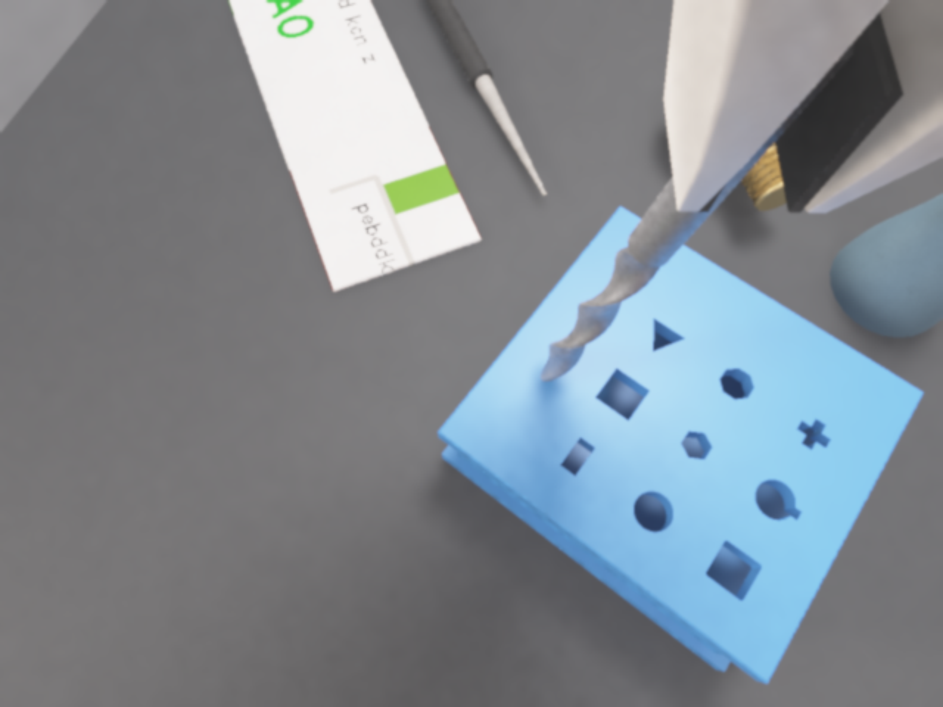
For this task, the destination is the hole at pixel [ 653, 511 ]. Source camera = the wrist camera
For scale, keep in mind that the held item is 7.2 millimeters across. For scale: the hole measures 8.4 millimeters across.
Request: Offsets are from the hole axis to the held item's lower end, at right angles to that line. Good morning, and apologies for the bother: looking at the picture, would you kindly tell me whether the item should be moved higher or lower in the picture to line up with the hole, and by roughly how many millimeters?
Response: Lower, by 31 mm
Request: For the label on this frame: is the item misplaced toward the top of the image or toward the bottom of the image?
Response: Top
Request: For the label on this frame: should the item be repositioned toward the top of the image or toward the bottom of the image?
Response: Bottom
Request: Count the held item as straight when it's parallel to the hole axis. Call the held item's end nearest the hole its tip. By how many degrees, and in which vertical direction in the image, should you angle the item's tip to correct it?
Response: 3° up
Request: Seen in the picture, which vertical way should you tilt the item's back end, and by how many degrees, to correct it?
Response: Down, 3°
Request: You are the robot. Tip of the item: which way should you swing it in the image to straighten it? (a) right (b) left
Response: a
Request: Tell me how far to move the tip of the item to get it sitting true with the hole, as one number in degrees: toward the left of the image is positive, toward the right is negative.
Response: -11°
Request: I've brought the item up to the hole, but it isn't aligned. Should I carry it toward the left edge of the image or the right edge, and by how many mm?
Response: The right edge, 20 mm
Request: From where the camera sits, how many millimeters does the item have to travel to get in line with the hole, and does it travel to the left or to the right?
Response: 20 mm, to the right
